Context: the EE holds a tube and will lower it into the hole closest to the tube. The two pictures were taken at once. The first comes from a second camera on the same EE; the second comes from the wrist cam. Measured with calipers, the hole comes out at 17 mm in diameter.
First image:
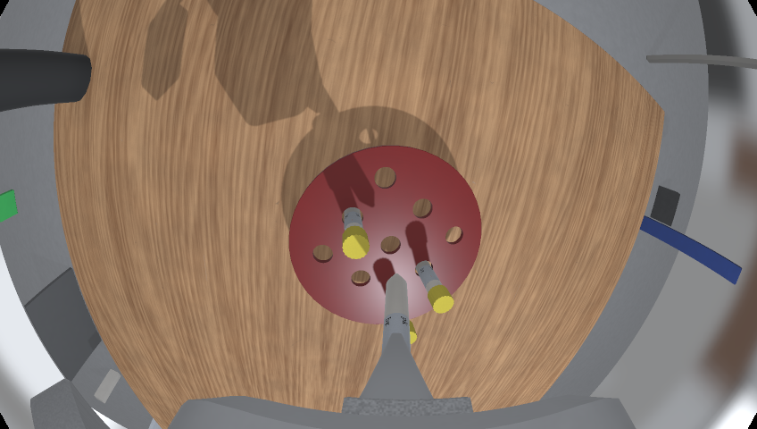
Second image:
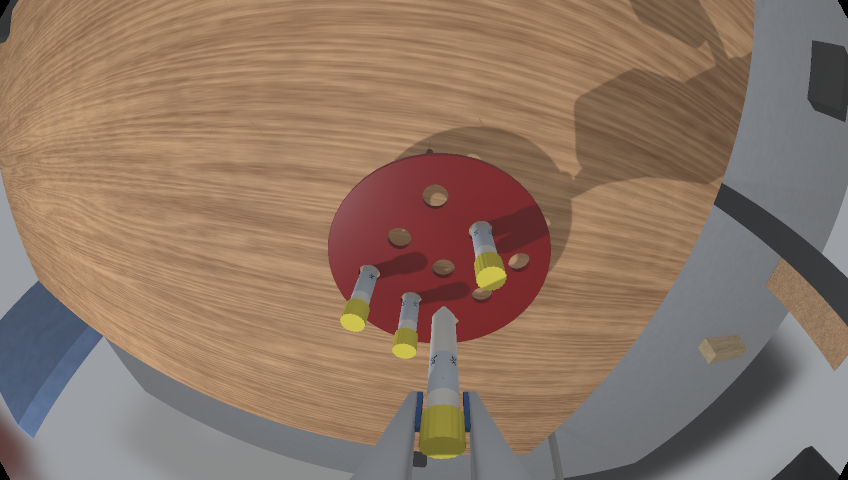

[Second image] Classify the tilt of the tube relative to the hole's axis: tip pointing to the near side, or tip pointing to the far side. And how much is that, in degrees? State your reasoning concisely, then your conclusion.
Tip at [443, 308]
50 mm back along its center line: [443, 365]
If it were straight, that would be at [442, 377]
The difference has a component of 11.1 px to the near side
At about 1.18 px/mm, that's 11.1 / 1.18 = 9.4 mm
Its back end leans asin(9.4 / 50) = 11° that way, so its tip points to the far side
Answer: Far side, 11 deg
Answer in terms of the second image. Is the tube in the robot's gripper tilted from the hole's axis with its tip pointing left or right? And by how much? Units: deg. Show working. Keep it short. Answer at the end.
Tip at [443, 308]
50 mm back along its center line: [443, 365]
If it were straight, that would be at [442, 377]
The difference has a component of 0.3 px right
At about 2.13 px/mm, that's 0.3 / 2.13 = 0.1 mm
Its back end leans asin(0.1 / 50) = 0° that way
Answer: 0 deg
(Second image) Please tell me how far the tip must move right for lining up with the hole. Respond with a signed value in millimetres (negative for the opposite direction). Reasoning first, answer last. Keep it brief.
Tip at [443, 308], hole at [443, 269]
Gap along the axis ≈ 47.2 mm
Pushed straight in, it lands at [443, 264]
Its miss has a component of 0.3 px right
Scale that way ≈ 1.36 px/mm
Offset = 0.3 / 1.36 = 0.2 mm
Answer: -0.2
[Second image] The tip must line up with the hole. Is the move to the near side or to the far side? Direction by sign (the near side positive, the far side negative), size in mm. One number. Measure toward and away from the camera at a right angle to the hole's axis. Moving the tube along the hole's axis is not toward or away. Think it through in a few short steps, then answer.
The second image: tip at [443, 308], hole at [443, 269]
The first image: tip at [396, 275], hole at [390, 245]
Let g be the gap along the axis, d the offset away from the second image's camera, and s the offset to the right in the second image
s ≈ 0.2 mm
In the second image it looks 23.9 mm out along the axis: 0.58 g + 0.82 d = 23.9
In the first image it looks -3.8 mm across the axis (right is positive): 0.94 d + 0.35 s = -3.8
Solving: g = 47.0 mm, d = -4.1 mm
Answer: -4.1
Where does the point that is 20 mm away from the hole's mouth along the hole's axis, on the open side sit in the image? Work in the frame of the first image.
[395, 256]
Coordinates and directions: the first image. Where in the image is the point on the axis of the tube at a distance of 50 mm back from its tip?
[396, 325]
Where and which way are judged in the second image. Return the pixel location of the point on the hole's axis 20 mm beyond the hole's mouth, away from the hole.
[443, 286]
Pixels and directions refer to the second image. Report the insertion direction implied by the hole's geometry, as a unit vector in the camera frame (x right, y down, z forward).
[0.06, -0.50, 0.87]
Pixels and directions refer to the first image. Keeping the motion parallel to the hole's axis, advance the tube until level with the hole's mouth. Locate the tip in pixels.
[385, 245]
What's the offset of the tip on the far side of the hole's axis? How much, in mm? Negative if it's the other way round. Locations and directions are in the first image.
-1.6
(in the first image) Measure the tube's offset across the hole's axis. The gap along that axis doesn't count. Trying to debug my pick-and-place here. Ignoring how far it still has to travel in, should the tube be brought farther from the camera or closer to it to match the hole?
Farther
